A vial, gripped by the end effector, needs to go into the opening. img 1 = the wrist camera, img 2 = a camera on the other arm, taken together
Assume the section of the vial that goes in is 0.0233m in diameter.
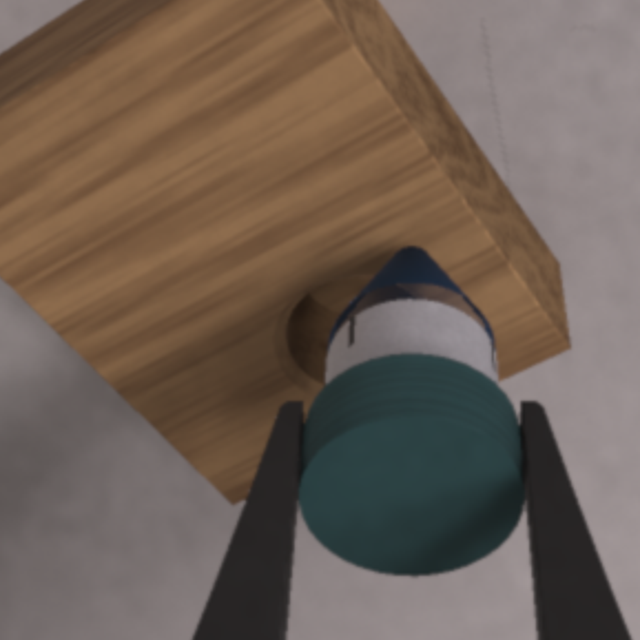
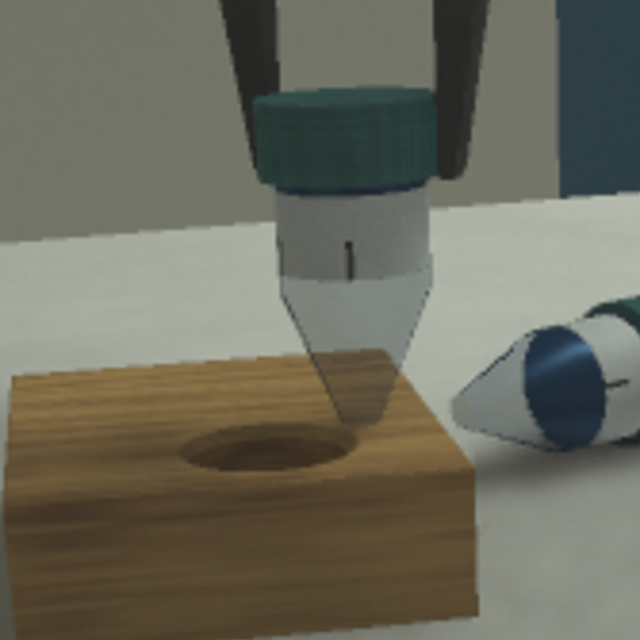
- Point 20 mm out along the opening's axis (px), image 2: (261, 316)
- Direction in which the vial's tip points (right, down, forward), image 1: [0.00, -0.65, 0.76]
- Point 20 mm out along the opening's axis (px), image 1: (356, 429)
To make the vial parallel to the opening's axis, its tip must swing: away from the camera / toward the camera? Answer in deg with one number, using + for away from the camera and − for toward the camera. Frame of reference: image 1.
0
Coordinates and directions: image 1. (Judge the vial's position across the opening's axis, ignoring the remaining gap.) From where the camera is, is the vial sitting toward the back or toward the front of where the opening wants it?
front
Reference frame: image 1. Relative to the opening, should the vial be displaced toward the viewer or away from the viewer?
Away from the viewer
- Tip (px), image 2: (361, 422)
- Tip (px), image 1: (411, 261)
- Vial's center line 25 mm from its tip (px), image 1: (411, 368)
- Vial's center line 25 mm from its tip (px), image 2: (354, 264)
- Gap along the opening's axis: 0.1 mm
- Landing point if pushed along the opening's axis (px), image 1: (411, 261)
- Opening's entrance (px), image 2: (268, 446)
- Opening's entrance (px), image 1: (360, 344)
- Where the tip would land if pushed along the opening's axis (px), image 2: (361, 423)
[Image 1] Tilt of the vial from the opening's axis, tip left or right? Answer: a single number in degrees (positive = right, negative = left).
0
